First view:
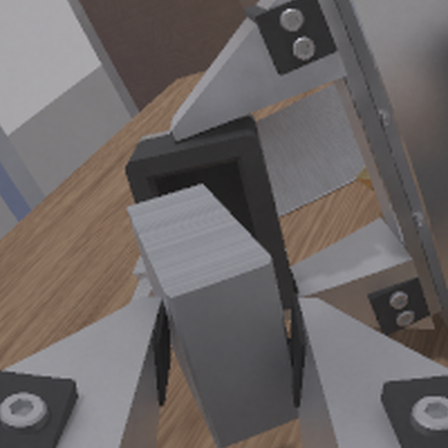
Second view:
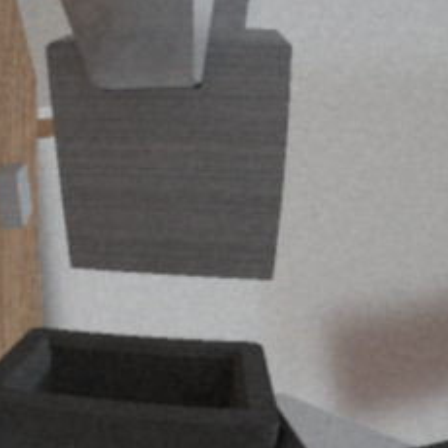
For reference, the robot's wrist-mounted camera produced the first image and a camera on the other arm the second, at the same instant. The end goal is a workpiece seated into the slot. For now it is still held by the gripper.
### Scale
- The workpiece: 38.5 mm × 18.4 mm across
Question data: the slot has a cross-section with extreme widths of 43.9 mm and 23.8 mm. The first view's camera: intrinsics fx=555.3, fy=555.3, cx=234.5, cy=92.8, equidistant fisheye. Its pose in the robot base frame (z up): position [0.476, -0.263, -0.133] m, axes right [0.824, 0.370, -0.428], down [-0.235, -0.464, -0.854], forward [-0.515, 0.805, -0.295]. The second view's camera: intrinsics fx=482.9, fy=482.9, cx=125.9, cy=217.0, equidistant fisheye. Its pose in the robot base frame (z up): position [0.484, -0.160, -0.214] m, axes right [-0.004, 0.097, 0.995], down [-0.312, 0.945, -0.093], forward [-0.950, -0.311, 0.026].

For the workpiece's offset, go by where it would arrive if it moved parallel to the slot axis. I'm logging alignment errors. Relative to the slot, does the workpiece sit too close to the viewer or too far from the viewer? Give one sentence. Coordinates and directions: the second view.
It sits too far from the viewer.
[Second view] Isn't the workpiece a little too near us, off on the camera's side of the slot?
No
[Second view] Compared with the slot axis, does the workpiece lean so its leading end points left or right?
Right
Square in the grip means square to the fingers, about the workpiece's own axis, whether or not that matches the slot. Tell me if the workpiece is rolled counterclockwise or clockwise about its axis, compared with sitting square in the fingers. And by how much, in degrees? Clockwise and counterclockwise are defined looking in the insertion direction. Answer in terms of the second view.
Counterclockwise, 12.9°
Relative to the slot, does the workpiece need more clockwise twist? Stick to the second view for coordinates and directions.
No.
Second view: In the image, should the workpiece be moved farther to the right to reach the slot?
No
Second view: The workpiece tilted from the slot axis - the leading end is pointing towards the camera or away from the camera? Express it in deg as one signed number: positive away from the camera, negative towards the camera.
19.1
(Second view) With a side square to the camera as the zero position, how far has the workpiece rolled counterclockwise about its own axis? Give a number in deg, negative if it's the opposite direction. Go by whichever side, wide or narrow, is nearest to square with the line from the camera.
-6.2
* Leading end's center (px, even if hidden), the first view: (183, 265)
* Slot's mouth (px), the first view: (214, 241)
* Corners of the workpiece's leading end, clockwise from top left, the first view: (129, 207), (199, 186), (231, 314), (169, 335)
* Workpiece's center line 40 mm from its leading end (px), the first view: (238, 355)
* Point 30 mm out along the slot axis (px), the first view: (210, 298)
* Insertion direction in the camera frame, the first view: [0.00, -0.22, 0.98]
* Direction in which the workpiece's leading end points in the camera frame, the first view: [-0.32, -0.14, 0.94]
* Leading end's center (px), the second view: (174, 251)
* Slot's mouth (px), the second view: (131, 369)
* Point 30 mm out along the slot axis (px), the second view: (134, 228)
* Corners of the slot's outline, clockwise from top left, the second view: (49, 339), (234, 352), (239, 404), (12, 383)
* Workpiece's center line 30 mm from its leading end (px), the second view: (173, 106)
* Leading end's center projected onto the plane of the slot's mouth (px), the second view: (170, 362)
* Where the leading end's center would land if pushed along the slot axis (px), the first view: (191, 221)
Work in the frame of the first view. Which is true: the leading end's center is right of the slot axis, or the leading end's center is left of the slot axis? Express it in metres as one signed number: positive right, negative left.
-0.0073
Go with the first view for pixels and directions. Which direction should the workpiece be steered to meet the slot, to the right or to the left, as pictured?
It should be steered to the right.
